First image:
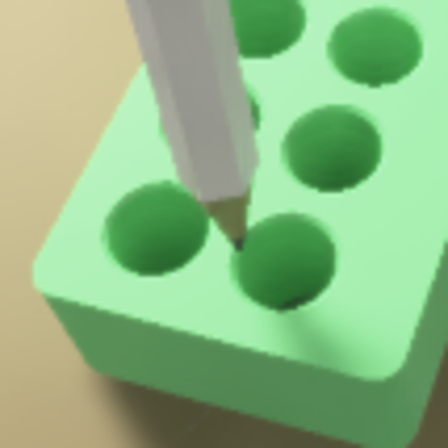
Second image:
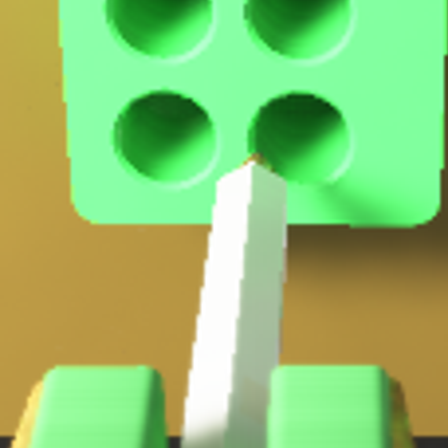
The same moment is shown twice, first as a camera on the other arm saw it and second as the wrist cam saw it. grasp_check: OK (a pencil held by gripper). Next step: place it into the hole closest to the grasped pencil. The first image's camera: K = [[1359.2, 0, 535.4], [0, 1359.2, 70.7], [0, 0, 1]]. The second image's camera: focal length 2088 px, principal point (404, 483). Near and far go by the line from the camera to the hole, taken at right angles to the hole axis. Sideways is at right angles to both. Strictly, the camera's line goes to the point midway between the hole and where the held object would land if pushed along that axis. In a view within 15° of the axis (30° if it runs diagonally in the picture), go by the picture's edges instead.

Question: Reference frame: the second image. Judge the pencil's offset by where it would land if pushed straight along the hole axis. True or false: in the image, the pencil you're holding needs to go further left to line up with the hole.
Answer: False

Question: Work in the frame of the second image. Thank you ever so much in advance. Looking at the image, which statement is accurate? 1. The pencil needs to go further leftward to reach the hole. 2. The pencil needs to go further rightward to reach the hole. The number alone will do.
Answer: 2

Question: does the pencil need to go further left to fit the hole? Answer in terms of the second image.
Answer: no

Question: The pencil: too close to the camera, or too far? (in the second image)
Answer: Too far

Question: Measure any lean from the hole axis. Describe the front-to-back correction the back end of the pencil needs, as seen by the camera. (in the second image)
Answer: Leaning away from the camera

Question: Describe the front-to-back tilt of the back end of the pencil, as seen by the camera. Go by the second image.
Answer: Leaning toward the camera

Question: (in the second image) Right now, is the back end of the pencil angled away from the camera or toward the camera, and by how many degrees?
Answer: Toward the camera, 5 degrees
